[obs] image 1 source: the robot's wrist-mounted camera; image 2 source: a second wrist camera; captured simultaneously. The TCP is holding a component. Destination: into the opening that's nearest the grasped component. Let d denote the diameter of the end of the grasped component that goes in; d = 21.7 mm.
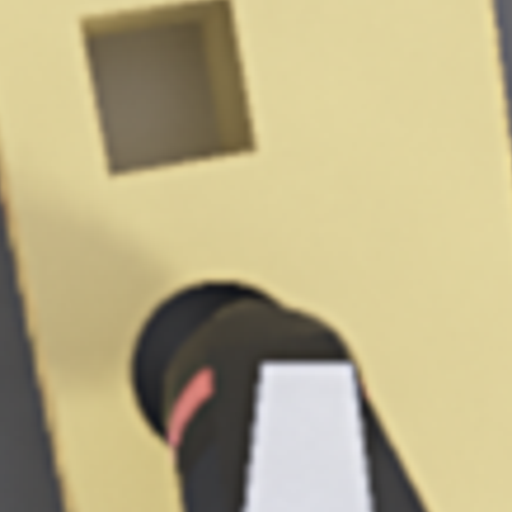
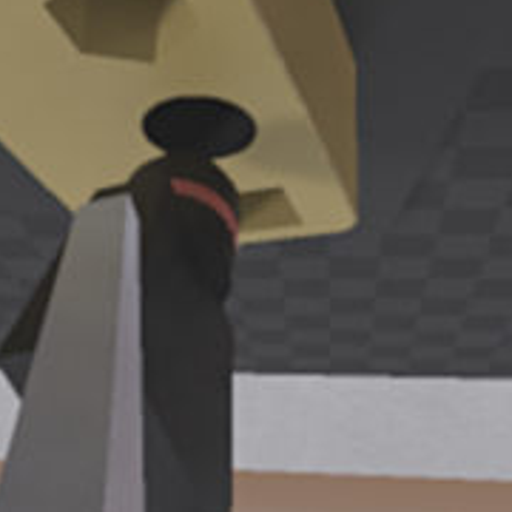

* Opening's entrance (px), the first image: [221, 372]
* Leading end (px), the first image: [252, 351]
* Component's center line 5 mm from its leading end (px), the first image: [258, 375]
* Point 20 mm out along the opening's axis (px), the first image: [250, 392]
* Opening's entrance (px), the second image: [198, 129]
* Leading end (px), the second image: [187, 179]
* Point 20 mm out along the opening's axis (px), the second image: [192, 224]
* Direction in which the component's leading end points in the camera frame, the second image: [0.15, -0.63, 0.76]
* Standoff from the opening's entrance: 0.0088 m
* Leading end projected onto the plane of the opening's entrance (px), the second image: [190, 139]
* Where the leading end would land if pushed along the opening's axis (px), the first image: [239, 344]
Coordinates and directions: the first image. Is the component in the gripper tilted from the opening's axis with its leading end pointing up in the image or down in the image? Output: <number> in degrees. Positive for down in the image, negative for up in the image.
-26
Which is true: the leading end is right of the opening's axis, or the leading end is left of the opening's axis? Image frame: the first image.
Right
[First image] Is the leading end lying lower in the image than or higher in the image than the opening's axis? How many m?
0.0032 m higher
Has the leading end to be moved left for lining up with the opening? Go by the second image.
No
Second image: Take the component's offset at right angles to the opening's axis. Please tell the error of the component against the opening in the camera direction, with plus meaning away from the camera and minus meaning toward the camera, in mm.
+3.6 mm
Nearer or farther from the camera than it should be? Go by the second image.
farther
